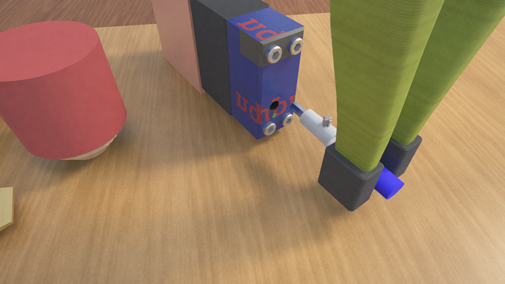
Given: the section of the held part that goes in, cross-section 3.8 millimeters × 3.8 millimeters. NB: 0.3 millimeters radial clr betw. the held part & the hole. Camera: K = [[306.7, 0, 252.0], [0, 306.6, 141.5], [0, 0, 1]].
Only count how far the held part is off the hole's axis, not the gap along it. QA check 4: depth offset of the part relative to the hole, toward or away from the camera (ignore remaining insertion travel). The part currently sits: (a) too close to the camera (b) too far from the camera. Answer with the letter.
b

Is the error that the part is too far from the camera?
Yes

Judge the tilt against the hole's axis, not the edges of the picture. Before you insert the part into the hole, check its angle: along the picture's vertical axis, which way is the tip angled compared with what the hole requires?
Up

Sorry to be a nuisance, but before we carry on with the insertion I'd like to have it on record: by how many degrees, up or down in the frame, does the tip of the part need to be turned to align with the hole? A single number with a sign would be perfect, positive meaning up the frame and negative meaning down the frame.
-2°

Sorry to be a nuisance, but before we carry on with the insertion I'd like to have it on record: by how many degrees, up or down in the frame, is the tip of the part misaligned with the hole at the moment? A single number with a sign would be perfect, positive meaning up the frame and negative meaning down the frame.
+2°

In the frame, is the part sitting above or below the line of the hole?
Above

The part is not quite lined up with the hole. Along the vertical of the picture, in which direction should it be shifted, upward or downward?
Downward

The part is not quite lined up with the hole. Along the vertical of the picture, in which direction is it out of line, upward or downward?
Upward

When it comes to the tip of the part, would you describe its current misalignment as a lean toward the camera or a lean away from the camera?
Toward
